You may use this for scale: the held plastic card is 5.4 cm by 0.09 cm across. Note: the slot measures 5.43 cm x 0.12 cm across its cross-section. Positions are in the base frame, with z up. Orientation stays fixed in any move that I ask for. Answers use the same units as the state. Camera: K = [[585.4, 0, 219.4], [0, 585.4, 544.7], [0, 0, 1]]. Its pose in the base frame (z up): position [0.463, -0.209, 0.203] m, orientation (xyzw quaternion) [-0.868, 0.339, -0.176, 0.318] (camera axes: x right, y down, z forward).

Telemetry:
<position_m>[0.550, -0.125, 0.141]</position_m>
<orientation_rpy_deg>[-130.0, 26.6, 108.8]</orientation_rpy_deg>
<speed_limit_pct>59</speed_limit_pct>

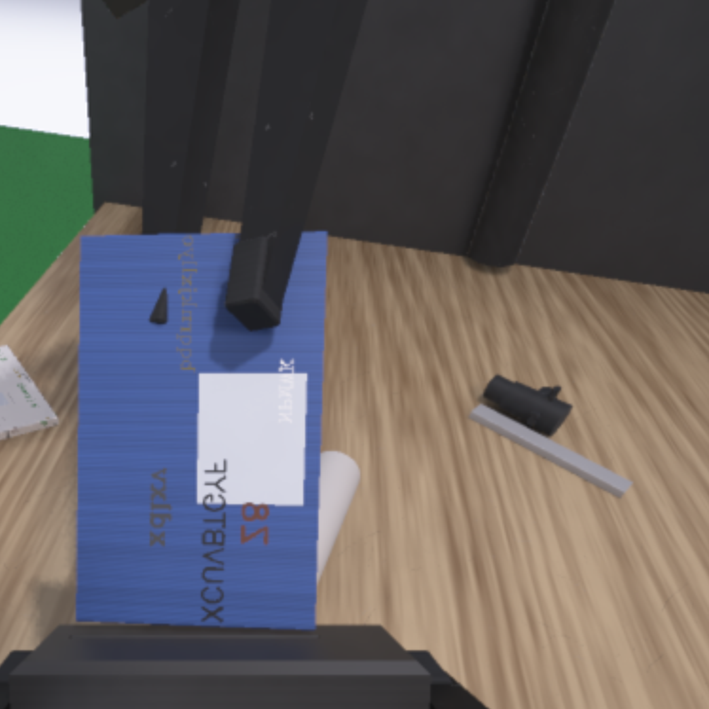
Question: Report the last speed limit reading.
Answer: 59%
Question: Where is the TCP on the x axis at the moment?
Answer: 0.550 m
